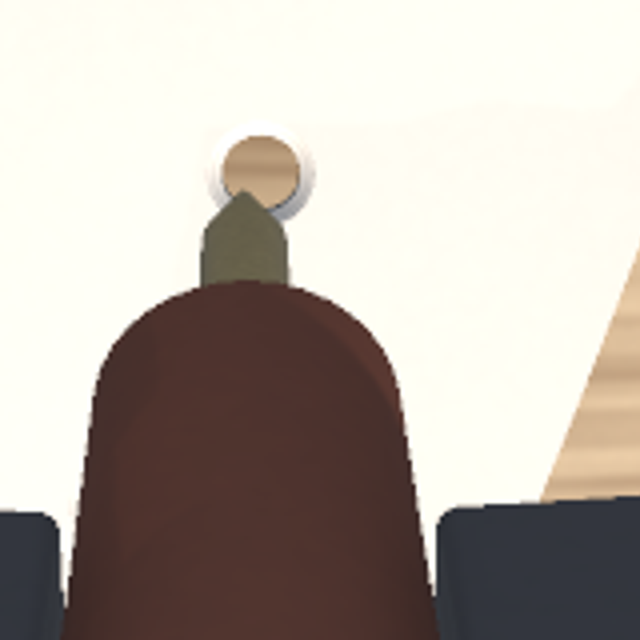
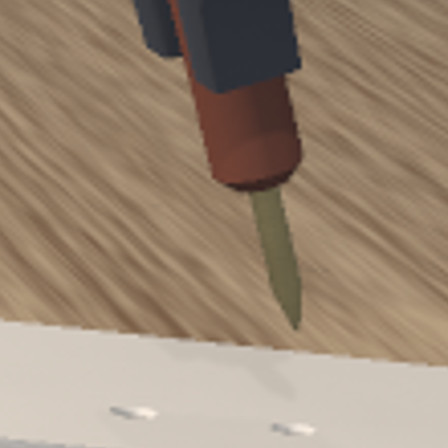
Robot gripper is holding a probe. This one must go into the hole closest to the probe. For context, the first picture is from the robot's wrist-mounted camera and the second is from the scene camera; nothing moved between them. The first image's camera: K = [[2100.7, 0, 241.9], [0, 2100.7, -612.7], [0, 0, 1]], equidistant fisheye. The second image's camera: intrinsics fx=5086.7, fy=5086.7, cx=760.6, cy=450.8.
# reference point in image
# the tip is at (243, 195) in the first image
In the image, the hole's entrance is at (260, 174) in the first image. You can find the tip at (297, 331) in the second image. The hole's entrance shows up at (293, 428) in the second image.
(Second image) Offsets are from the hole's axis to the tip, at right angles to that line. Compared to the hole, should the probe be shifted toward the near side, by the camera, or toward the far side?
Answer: Toward the near side, 0.6 mm.
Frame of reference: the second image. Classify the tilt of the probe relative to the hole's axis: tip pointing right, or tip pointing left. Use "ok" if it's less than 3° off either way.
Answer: right
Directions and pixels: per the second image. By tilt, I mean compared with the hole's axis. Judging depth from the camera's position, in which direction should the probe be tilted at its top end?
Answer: Away from the camera's position
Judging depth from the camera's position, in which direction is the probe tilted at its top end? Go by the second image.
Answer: Toward the camera's position
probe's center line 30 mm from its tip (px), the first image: (248, 564)
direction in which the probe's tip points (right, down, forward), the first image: [0.00, -0.01, 1.00]
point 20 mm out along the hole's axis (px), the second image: (309, 258)
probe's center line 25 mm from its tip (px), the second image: (248, 125)
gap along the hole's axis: 11.2 mm
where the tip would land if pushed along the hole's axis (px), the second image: (288, 427)
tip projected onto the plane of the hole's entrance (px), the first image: (245, 180)
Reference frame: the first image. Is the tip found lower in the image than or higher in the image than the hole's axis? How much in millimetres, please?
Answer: lower, 0.3 mm
